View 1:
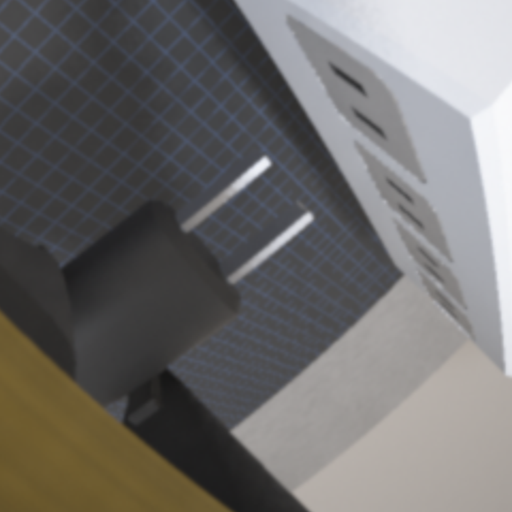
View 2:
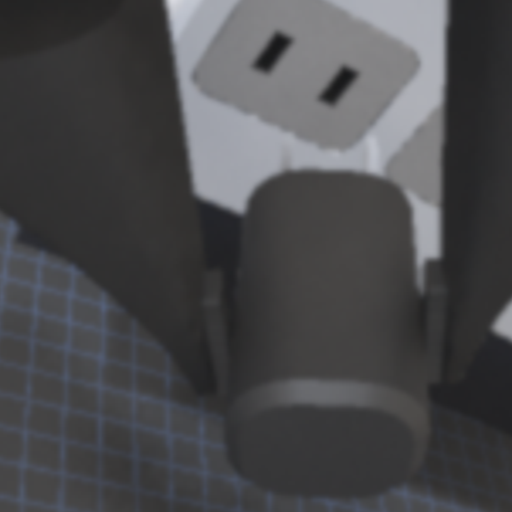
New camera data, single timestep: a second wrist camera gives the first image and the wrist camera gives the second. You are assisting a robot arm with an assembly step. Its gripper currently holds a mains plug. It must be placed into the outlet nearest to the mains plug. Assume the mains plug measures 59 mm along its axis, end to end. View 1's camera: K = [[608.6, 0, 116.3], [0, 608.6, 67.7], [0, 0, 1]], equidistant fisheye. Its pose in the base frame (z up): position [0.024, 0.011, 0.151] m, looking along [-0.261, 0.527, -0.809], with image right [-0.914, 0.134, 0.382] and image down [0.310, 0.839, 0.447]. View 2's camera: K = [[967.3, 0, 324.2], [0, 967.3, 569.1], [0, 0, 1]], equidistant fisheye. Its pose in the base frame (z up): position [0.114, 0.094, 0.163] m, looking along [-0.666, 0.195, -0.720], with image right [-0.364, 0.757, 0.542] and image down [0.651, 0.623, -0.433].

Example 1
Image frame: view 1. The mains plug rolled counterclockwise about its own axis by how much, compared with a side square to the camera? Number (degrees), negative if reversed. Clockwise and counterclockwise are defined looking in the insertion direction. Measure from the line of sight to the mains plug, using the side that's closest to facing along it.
-25
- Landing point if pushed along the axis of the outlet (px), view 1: [358, 112]
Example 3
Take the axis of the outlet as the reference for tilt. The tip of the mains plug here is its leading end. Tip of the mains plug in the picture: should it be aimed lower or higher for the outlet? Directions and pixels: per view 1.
higher
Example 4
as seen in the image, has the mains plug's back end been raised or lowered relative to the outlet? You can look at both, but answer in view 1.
it's been raised.
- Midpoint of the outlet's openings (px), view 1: [358, 102]
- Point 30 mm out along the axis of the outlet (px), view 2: [311, 176]
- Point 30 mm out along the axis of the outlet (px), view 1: [221, 230]
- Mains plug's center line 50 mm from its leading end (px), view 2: [326, 395]
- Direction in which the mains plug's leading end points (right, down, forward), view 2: [0.01, -0.87, 0.49]
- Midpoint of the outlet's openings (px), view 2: [305, 69]
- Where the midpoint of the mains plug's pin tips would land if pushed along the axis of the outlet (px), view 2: [324, 92]
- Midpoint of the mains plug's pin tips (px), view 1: [285, 182]
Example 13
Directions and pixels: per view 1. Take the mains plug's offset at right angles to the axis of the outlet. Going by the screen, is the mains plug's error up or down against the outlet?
The error is down on the screen.
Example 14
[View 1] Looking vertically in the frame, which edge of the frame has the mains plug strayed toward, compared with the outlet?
The bottom edge
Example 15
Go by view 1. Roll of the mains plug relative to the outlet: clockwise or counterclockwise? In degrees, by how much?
Counterclockwise, 30 degrees
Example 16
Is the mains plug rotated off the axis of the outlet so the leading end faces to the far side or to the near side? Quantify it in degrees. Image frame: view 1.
Far side, 1 degree
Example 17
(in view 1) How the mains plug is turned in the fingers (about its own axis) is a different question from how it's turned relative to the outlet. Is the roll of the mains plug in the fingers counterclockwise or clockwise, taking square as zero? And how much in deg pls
Clockwise, 5 degrees
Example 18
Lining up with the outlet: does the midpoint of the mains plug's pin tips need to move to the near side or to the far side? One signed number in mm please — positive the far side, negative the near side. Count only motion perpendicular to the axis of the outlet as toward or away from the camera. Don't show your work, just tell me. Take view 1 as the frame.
-5
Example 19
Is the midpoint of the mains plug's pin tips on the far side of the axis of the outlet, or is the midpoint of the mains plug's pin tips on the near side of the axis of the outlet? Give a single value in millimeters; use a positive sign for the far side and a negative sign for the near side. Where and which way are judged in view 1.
5
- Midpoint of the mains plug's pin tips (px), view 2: [328, 149]
